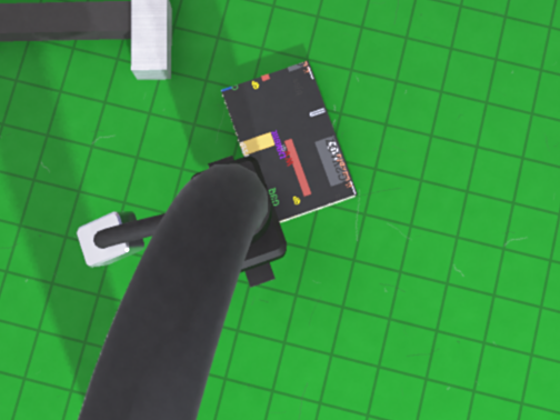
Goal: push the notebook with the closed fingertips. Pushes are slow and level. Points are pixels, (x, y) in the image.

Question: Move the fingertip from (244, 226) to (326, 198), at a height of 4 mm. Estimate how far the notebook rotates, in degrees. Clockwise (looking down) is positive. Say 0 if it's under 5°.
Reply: -36
